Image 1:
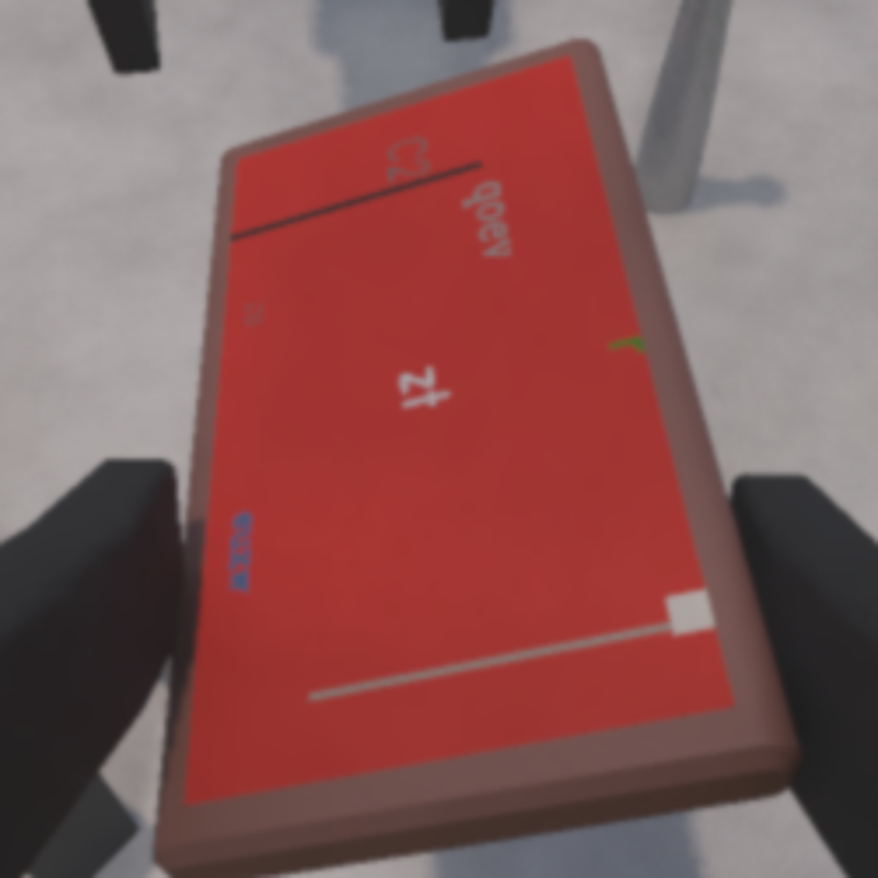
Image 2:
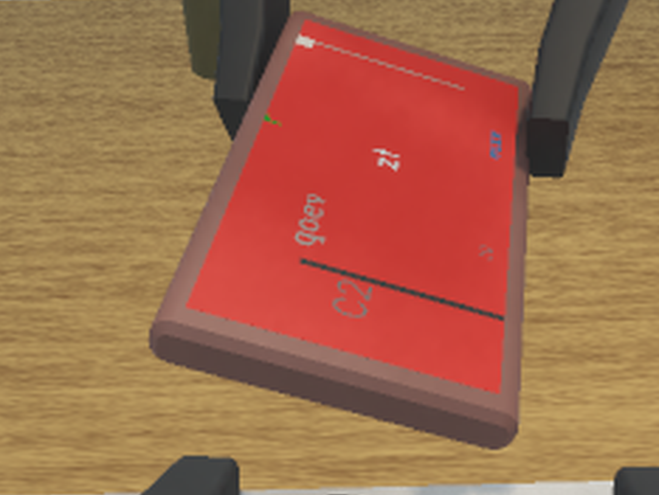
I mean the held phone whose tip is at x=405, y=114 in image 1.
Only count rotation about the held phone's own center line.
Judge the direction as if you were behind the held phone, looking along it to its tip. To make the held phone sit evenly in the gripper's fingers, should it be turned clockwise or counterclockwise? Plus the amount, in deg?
17° clockwise
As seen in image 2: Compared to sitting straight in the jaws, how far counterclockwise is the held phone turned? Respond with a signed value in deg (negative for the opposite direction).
-17
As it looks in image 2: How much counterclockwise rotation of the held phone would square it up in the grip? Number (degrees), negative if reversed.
17
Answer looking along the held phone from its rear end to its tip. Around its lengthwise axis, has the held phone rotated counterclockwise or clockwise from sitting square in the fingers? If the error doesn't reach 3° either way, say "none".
Counterclockwise
